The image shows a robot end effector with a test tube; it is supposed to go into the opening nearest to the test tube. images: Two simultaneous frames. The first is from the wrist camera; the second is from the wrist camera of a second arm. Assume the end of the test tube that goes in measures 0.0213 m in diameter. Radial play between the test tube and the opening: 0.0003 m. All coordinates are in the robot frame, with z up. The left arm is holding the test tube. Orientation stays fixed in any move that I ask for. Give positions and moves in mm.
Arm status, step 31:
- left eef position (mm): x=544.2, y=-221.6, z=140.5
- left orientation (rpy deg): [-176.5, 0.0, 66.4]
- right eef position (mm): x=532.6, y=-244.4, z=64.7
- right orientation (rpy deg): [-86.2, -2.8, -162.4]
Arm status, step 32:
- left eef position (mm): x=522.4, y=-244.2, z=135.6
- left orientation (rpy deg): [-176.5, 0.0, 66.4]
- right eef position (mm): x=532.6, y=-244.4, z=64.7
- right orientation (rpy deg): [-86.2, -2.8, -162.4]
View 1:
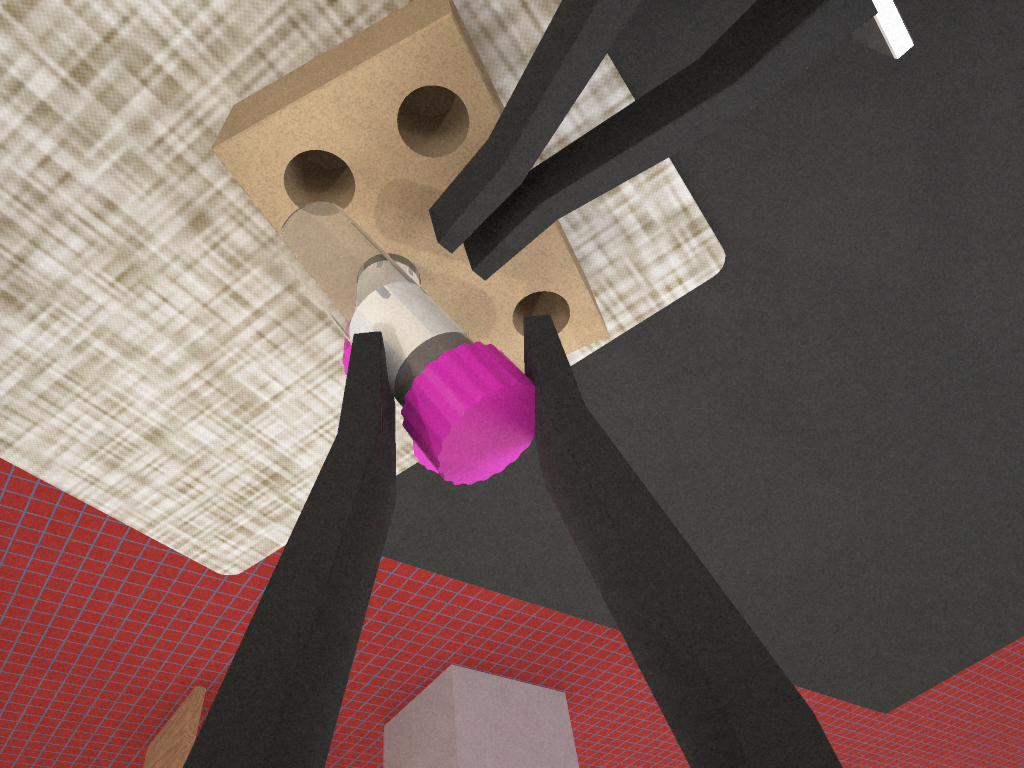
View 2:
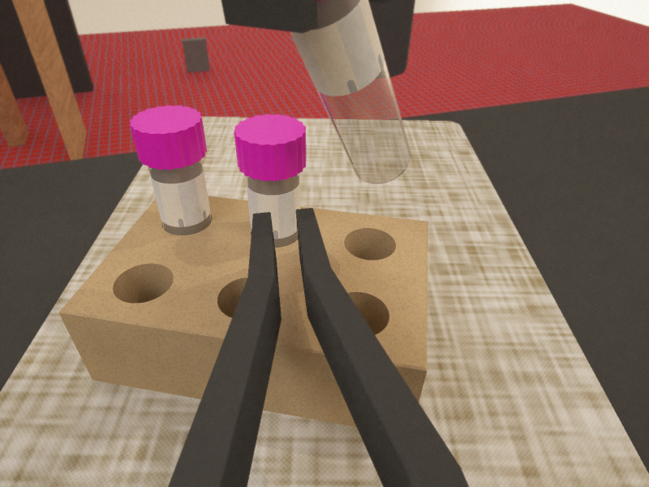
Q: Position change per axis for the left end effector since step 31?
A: x=-21.8, y=-22.6, z=-4.9

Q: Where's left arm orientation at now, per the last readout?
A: [-176.5, 0.0, 66.4]
